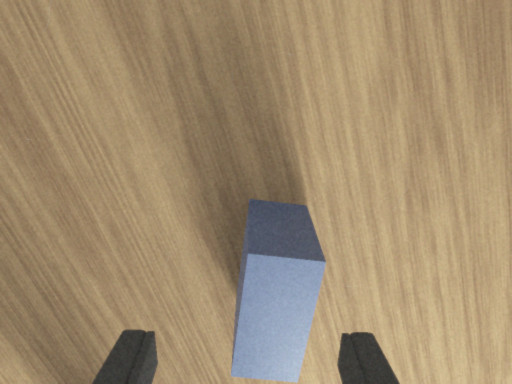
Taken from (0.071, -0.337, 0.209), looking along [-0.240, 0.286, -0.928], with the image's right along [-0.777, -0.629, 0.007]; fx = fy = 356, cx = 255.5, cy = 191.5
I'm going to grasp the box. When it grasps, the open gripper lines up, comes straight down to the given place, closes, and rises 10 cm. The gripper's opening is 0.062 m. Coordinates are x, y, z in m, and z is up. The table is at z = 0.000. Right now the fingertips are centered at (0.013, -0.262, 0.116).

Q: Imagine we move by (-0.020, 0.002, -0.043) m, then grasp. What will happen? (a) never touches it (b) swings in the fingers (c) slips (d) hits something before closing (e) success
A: a

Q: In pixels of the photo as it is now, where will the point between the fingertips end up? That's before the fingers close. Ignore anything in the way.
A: (281, 298)
